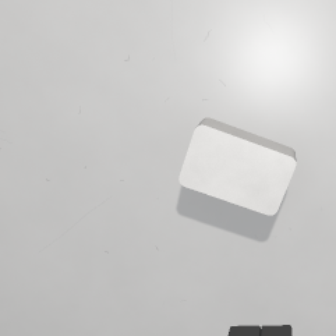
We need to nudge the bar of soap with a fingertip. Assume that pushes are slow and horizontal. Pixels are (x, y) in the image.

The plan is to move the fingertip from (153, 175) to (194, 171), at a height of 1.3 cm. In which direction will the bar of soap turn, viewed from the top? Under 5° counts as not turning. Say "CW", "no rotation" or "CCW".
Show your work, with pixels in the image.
In the image, it goes mostly right.
The center of mass is at (238, 166).
The push's line passes through the center of mass.
Pushing right, through the center of mass, slides it with almost no turn.
Answer: no rotation
